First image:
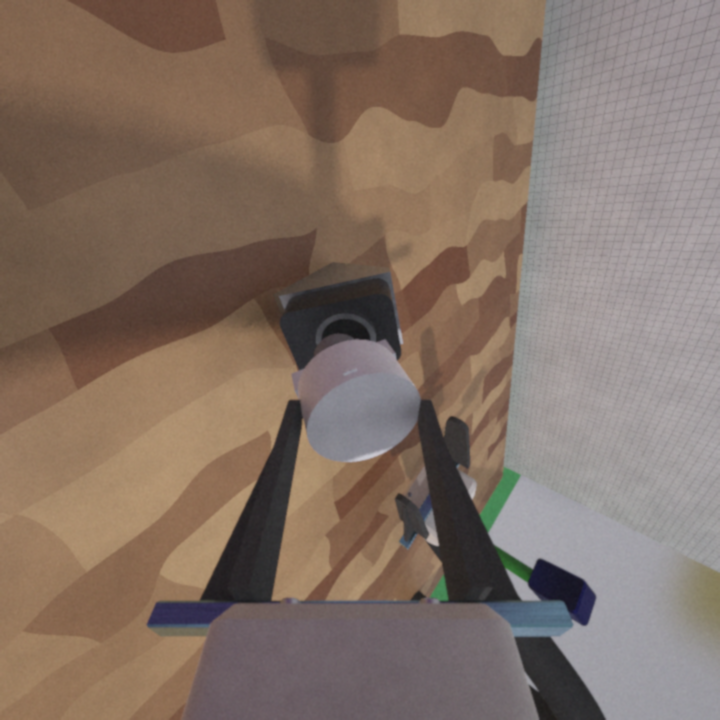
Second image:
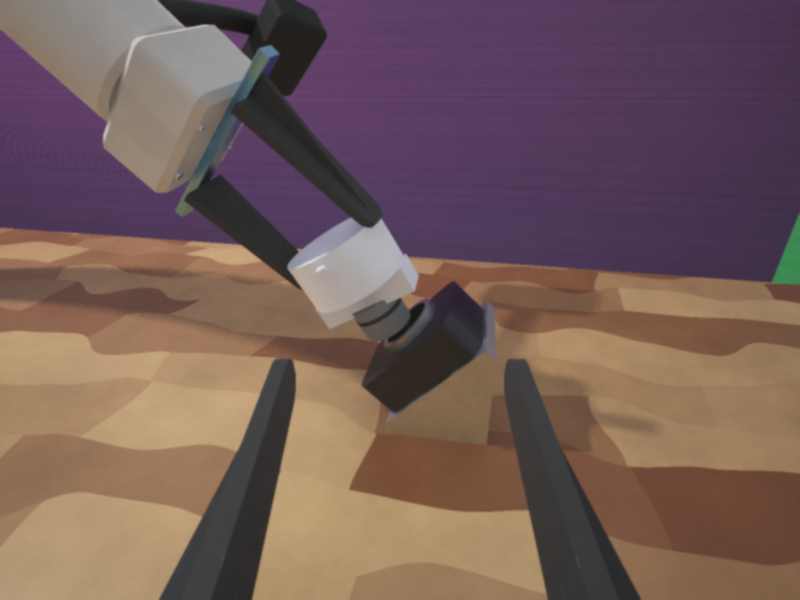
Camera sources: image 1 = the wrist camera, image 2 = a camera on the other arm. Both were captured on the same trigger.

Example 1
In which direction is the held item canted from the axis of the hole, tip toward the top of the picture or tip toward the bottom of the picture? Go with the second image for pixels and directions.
down
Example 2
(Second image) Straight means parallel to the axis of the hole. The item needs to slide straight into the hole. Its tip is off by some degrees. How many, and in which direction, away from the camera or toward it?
11 degrees, away from the camera.
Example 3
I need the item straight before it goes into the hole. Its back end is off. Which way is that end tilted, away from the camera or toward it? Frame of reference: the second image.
Toward the camera.
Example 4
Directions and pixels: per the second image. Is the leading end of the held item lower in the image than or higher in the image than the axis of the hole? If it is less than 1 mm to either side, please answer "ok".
lower
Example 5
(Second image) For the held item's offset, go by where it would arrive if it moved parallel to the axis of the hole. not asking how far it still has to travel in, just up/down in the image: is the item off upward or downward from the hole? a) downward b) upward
a
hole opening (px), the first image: x=346, y=340
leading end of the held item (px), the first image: x=336, y=352
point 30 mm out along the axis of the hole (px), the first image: x=344, y=368
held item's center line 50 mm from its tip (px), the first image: x=358, y=404
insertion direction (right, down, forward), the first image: [0.00, -0.59, 0.81]
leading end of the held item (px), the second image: x=389, y=325
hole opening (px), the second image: x=406, y=322
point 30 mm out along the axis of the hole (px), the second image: x=369, y=288
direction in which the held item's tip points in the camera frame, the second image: [0.50, 0.79, 0.36]
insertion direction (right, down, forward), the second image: [0.72, 0.67, 0.20]
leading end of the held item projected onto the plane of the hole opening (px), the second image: x=396, y=332
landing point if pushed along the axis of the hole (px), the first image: x=336, y=347
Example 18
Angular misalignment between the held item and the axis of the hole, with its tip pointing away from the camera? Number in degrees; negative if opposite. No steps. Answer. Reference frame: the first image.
3
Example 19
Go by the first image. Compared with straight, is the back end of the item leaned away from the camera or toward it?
Toward the camera
